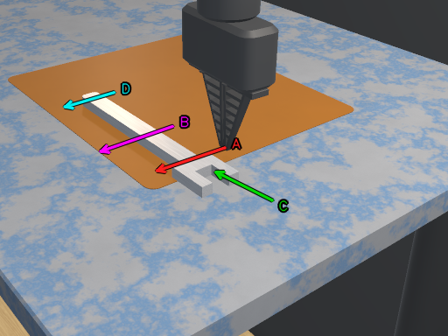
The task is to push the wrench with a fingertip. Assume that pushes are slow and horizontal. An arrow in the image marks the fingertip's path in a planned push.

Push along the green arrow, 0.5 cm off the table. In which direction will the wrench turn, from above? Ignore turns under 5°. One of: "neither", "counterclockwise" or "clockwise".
neither
